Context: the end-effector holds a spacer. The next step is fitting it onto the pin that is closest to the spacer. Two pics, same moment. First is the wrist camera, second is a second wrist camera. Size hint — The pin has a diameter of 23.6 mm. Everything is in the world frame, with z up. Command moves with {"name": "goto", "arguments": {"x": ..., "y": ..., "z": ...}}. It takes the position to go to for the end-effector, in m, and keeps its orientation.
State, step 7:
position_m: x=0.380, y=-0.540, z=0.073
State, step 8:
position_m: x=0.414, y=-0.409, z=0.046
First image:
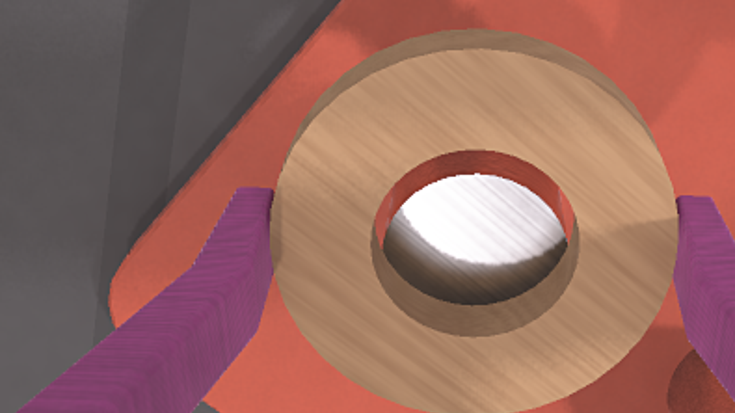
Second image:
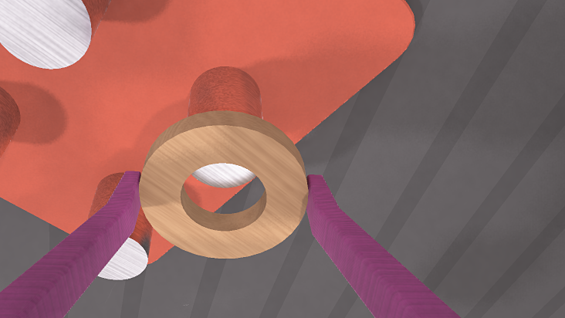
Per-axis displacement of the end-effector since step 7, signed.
x=0.034, y=0.131, z=-0.027
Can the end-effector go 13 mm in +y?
{"name": "goto", "arguments": {"x": 0.414, "y": -0.396, "z": 0.046}}
